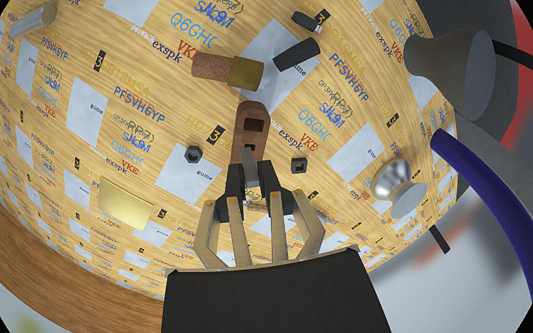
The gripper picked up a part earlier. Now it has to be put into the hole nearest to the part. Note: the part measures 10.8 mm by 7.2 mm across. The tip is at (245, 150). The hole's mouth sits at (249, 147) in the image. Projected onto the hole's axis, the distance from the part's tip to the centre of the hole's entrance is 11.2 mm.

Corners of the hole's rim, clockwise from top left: (244, 143), (255, 144), (254, 151), (243, 150)
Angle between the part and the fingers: 4 degrees
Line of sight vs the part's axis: 30 degrees

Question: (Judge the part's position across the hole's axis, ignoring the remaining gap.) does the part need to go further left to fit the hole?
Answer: no

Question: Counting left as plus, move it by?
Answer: -4.5 mm

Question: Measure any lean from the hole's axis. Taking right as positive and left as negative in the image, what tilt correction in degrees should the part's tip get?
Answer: 4°

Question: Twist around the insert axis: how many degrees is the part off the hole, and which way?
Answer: 14°, counterclockwise

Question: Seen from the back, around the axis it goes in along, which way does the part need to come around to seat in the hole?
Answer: Clockwise
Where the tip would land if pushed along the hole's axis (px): (245, 144)
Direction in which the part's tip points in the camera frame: [-0.18, -0.57, 0.80]

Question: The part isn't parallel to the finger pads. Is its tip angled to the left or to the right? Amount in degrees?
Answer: 4 degrees left

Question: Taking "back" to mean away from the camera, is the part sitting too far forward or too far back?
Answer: too far forward
